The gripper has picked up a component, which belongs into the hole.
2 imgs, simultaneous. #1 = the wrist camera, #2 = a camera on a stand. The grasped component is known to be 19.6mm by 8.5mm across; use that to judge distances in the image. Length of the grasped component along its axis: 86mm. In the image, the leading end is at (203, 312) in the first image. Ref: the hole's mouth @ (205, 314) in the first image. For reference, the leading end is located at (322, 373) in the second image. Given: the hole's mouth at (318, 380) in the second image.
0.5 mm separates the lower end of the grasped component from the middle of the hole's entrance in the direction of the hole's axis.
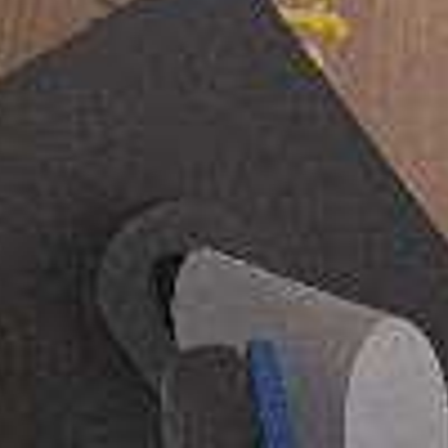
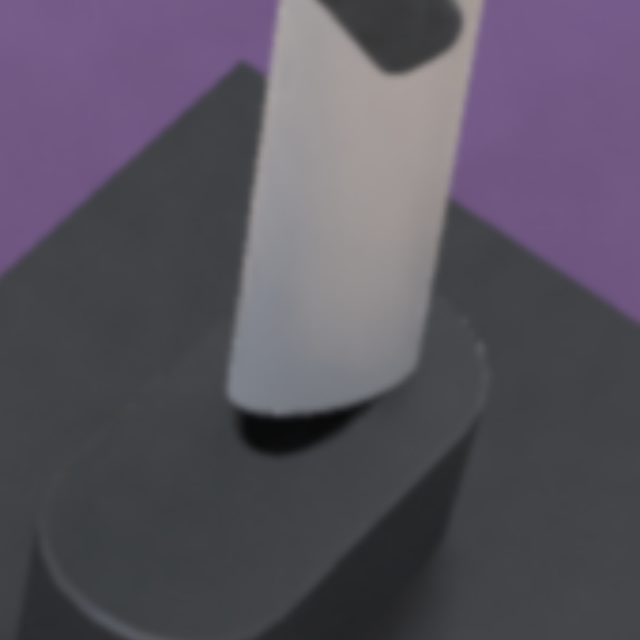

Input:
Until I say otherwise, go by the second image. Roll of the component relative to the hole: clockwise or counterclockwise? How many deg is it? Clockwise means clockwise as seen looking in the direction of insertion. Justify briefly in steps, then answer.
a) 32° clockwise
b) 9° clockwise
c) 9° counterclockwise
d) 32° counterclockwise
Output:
Across its leading end, its midline runs from (231, 395) to (413, 352)
Matched to the hole, that would run from (263, 430) to (380, 317)
So it's rolled about 32° clockwise
Answer: a
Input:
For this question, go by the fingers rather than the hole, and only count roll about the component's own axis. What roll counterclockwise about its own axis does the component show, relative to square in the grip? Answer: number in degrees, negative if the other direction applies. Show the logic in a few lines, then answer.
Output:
Across its leading end, its midline runs from (231, 395) to (413, 352)
Square in the fingers, that would run from (226, 384) to (418, 363)
So it's rolled about 9° counterclockwise
Answer: +9
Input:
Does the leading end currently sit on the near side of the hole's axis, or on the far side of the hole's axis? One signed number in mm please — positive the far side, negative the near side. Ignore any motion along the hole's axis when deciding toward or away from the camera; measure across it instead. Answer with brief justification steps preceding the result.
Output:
The second image: leading end at (322, 373), hole at (318, 380)
The first image: leading end at (203, 312), hole at (205, 314)
Let g be the gap along the axis, d the offset away from the second image's camera, and s the offset to the right in the second image
s ≈ 0.3 mm
In the second image it looks 0.8 mm out along the axis: 0.62 g + 0.78 d = 0.8
In the first image it looks -0.4 mm out along the axis: 0.24 g - 0.96 d + 0.12 s = -0.4
Solving: g = 0.5 mm, d = 0.6 mm
Answer: +0.6
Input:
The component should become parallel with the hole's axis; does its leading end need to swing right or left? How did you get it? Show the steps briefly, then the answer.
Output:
Leading end at (322, 373)
30 mm back along its center line: (355, 166)
If it were straight, that would be at (372, 176)
The difference has a component of 18.6 px left
At about 10.92 px/mm, that's 18.6 / 10.92 = 1.7 mm
Its rear end leans asin(1.7 / 30) = 3° that way, so its leading end points right
Answer: left
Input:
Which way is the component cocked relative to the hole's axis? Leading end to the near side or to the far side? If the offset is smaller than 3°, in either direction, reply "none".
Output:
none
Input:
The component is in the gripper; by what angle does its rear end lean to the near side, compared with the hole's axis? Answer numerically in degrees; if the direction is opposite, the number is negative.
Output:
-1
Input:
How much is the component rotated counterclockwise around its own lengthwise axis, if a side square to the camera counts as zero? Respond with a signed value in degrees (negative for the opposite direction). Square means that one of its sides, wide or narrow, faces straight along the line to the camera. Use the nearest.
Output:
+29
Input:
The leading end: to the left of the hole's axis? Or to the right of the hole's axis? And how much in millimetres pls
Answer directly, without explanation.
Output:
right, 0.3 mm
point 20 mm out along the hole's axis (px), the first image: (241, 327)
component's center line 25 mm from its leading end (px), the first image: (240, 335)
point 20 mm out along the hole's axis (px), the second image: (350, 252)
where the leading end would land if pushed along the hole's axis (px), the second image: (321, 377)
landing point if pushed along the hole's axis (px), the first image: (203, 311)
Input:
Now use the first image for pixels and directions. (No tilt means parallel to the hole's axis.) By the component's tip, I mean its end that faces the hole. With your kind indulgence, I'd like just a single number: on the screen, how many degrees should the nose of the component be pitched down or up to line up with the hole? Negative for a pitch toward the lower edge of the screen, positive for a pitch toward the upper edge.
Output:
-2°
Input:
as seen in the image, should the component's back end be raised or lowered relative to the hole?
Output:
it should be raised.
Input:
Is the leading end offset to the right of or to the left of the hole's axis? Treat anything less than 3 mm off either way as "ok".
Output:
ok
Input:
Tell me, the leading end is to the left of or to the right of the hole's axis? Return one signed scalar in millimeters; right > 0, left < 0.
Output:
-0.3
